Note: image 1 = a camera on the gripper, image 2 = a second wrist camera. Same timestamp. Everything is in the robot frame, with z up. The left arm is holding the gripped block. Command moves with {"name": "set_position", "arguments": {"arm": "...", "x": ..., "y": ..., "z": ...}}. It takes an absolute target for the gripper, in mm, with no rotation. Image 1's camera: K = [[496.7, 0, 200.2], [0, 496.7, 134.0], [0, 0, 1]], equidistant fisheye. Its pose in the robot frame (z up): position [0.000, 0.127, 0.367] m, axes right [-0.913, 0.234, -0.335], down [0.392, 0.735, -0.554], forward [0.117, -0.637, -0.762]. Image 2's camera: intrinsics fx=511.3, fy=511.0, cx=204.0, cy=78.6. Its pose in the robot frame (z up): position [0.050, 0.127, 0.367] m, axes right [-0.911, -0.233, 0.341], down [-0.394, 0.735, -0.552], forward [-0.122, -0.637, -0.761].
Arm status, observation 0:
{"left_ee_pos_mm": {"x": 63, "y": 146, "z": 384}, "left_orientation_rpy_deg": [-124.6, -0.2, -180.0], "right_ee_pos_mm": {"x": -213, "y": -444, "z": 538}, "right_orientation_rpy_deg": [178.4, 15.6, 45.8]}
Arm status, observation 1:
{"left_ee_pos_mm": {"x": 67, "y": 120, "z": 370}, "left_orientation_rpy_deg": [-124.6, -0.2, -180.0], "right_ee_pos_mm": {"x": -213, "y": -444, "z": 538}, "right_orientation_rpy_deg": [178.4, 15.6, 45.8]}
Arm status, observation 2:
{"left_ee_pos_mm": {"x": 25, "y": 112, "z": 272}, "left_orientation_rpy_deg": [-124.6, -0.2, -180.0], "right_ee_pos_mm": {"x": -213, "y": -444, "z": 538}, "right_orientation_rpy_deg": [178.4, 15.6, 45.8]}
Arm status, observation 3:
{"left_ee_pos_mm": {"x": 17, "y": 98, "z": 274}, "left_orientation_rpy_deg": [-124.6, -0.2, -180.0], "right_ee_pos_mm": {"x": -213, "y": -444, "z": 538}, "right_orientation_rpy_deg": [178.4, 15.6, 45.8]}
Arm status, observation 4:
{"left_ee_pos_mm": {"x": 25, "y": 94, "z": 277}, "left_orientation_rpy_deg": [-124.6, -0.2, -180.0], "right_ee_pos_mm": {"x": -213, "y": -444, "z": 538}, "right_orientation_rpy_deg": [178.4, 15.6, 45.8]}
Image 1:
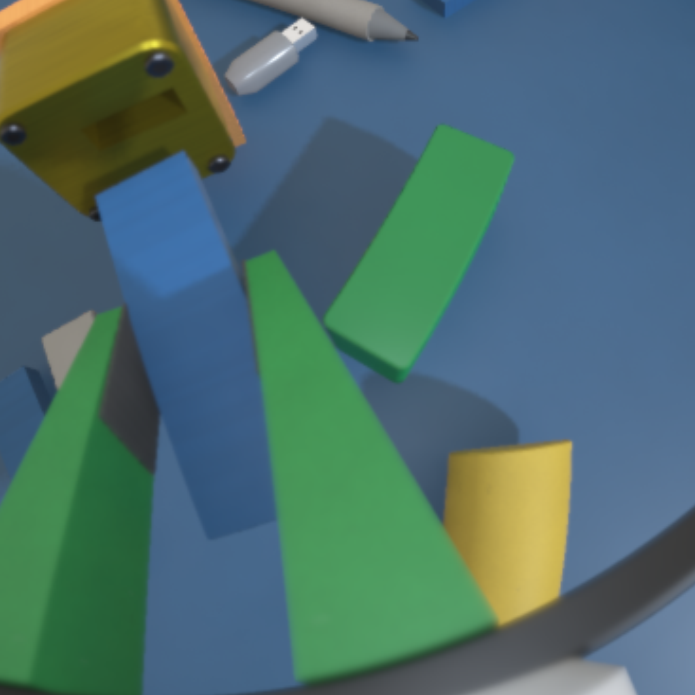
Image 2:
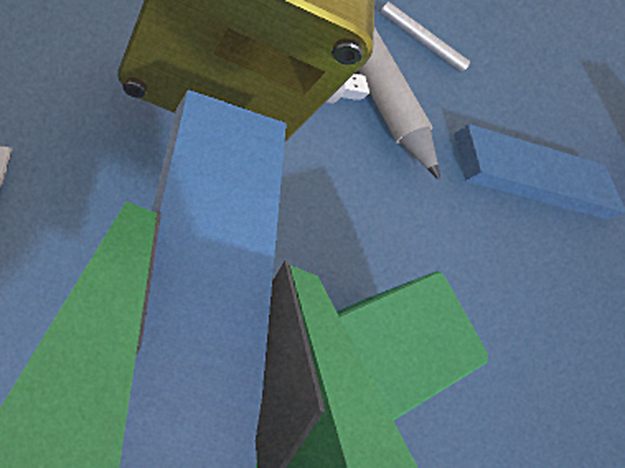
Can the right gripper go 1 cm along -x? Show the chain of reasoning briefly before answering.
Now at {"x": -213, "y": -444, "z": 538}
Move by {"x": -10, "y": 0, "z": 0}
x: -213 - 10 = -223
y: -444 + 0 = -444
z: 538 + 0 = 538
Final answer: {"name": "set_position", "arguments": {"arm": "right", "x": -223, "y": -444, "z": 538}}
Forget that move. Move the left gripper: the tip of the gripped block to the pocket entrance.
{"name": "set_position", "arguments": {"arm": "left", "x": 22, "y": 84, "z": 286}}
